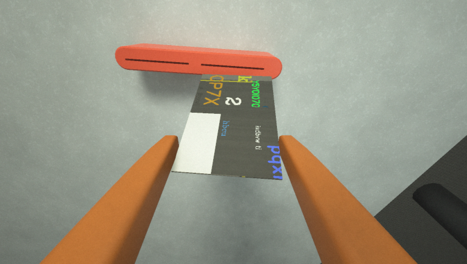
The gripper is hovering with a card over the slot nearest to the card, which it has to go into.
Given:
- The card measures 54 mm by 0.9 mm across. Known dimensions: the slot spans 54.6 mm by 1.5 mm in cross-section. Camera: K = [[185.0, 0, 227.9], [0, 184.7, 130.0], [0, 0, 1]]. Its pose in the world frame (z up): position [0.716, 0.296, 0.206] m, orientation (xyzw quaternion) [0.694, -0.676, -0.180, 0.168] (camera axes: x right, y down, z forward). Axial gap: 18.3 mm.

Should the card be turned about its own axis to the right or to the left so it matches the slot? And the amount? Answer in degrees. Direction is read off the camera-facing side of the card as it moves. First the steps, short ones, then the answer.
Across its tip, its midline runs from (204, 74) to (269, 76)
Matched to the slot, that would run from (204, 72) to (269, 78)
So it's rolled about 4° to the left
=> 4° right
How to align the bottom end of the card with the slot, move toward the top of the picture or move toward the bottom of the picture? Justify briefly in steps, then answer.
Tip at (236, 75), slot at (232, 66)
Gap along the axis ≈ 18.3 mm
Pushed straight in, it lands at (236, 71)
Its miss has a component of 4.2 px toward the bottom of the picture
Scale that way ≈ 1.2 px/mm
Offset = 4.2 / 1.2 = 3.5 mm
=> up
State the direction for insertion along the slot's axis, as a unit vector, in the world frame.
[0.00, 0.00, -1.00]
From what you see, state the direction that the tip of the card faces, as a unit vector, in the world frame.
[0.36, -0.06, -0.93]
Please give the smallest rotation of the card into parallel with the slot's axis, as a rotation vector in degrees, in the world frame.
[4, 21, 0]
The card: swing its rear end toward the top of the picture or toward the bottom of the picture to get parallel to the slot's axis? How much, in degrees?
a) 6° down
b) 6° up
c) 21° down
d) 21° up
d
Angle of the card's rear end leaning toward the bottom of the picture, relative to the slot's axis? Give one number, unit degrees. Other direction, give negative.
+21
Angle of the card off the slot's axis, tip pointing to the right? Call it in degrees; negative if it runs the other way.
+4
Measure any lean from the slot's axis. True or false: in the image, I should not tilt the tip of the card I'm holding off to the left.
False
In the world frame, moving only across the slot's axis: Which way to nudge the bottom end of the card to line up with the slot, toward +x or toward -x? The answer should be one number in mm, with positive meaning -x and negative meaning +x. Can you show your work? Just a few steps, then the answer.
Move to the right ≈ -3.2 mm, along [0.02, -1.00, 0.00]
Move toward the bottom of the picture ≈ -3.5 mm, along [-1.00, -0.02, 0.00]
x: -3.2 × 0.02 + -3.5 × -1.0 = 3.4 mm
=> -3.4
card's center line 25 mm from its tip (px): (234, 95)
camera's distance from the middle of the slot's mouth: 16.9 cm
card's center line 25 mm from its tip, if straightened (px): (237, 83)
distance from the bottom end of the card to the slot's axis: 4.7 mm
